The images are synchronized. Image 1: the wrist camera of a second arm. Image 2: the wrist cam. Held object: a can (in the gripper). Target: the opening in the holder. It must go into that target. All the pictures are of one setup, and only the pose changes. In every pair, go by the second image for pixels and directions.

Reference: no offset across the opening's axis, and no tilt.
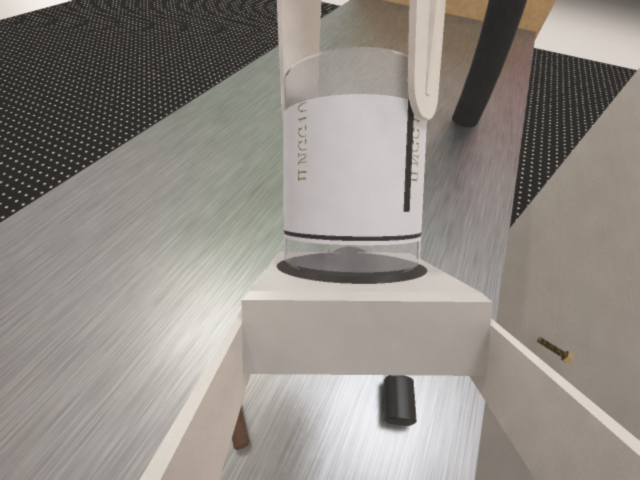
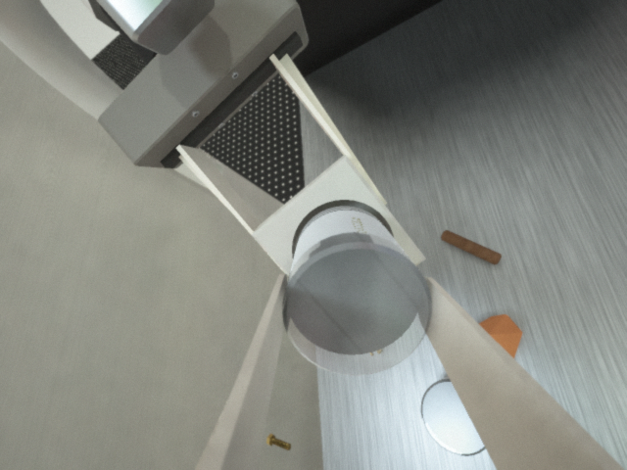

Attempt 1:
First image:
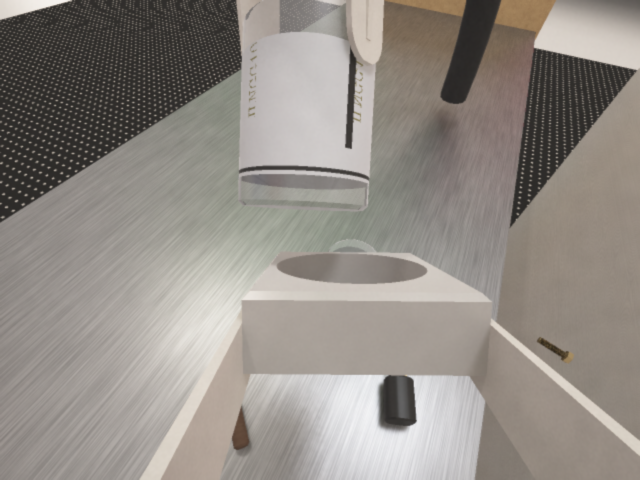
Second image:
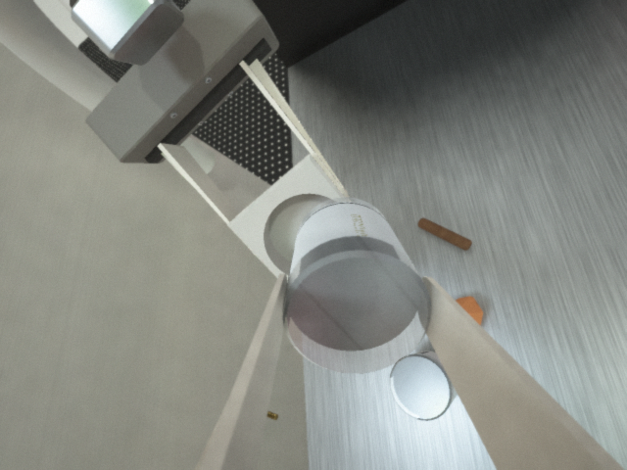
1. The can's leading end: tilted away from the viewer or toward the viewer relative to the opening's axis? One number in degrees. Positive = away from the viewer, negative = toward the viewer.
-3

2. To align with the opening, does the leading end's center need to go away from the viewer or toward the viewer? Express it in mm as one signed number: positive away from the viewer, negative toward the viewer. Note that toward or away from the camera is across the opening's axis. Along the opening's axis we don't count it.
6.1
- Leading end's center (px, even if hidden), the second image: (343, 242)
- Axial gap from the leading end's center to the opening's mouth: 25.4 mm

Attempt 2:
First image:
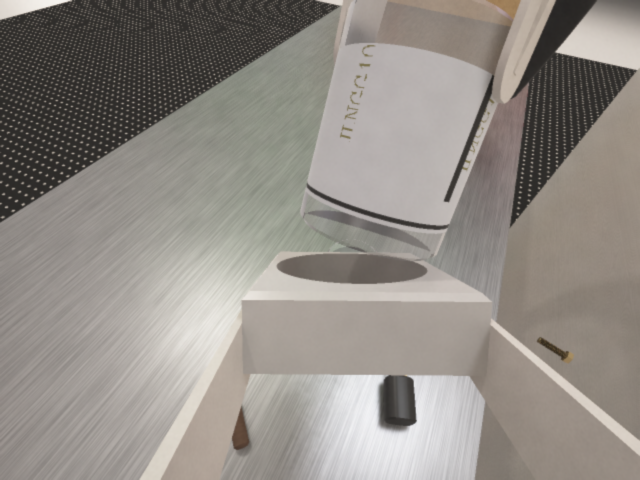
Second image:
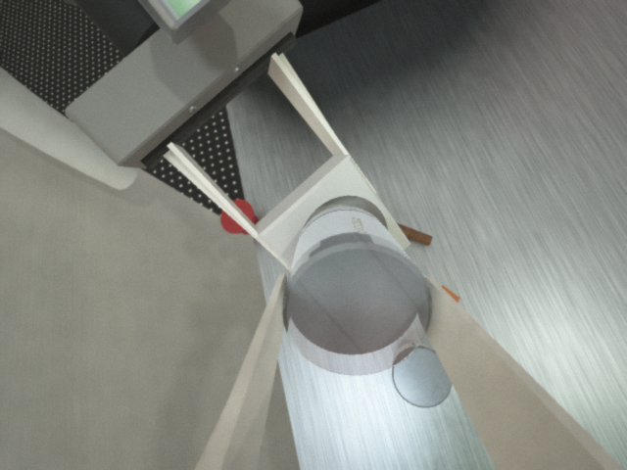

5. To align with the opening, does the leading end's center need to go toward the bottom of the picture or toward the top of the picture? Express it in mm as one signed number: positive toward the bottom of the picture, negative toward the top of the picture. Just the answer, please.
0.0
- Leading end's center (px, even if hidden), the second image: (343, 251)
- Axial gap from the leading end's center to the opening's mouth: 15.7 mm

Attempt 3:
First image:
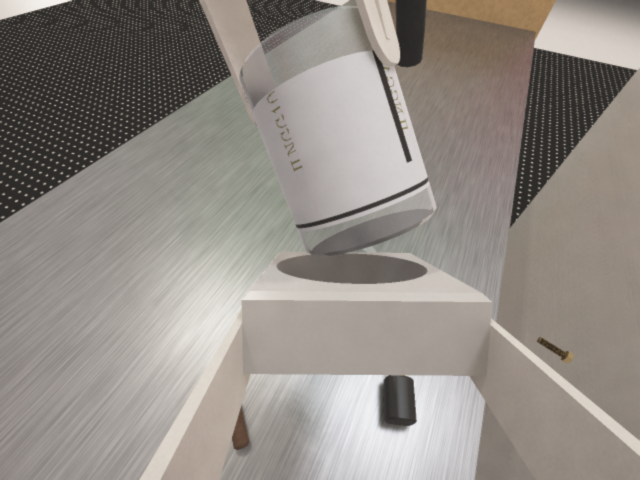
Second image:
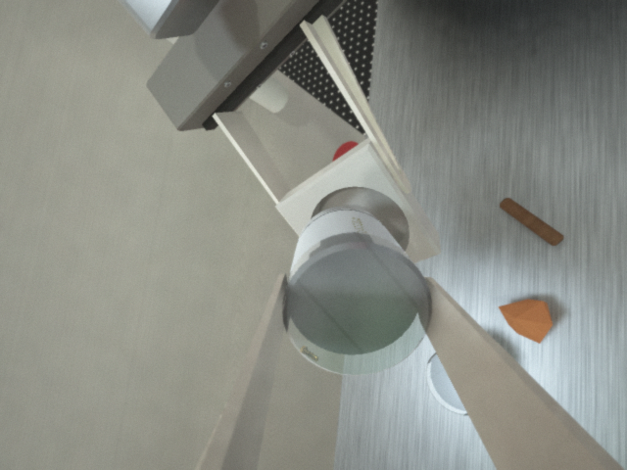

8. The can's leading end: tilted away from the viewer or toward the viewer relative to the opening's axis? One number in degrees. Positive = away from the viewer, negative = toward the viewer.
19

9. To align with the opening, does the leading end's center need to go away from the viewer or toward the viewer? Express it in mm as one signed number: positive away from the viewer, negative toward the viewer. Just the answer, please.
-6.8
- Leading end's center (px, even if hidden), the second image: (343, 251)
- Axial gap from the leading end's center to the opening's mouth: 15.6 mm
